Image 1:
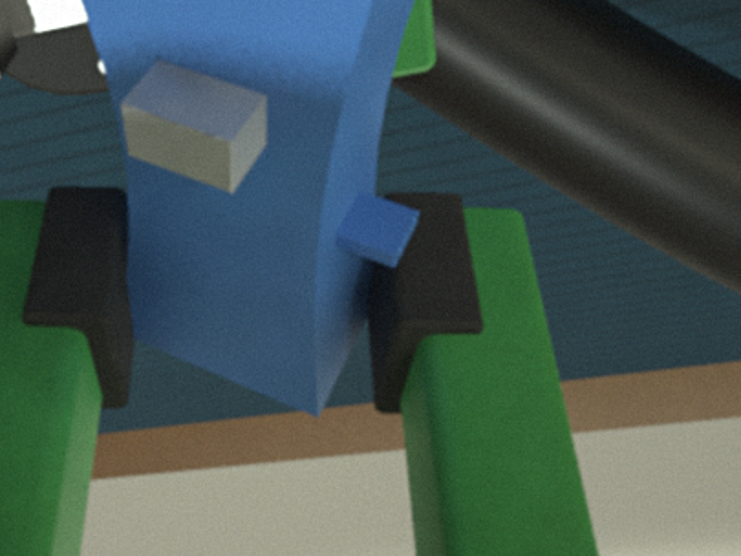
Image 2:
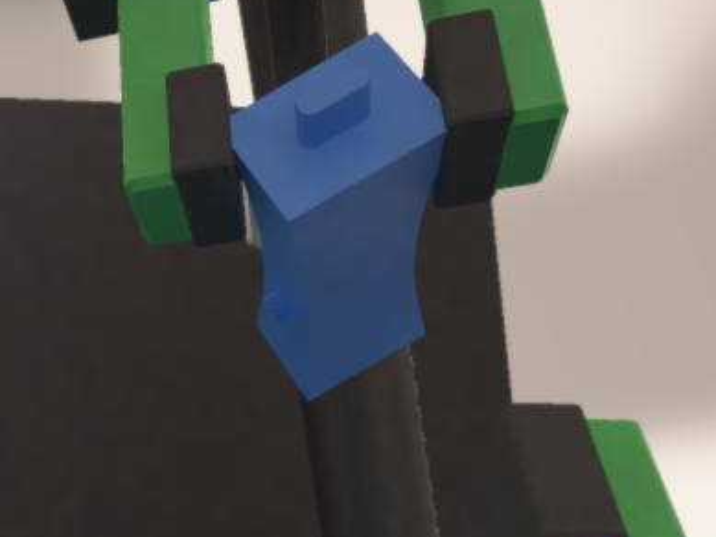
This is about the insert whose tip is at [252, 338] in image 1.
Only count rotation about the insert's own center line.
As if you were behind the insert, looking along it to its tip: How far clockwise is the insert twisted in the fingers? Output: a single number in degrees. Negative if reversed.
25
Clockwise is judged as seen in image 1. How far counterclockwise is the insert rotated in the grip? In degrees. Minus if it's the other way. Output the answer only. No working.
-25
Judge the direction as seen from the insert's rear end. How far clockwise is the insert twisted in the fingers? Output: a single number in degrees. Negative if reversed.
25
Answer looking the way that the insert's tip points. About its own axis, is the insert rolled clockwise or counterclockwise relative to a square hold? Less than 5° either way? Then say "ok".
Clockwise
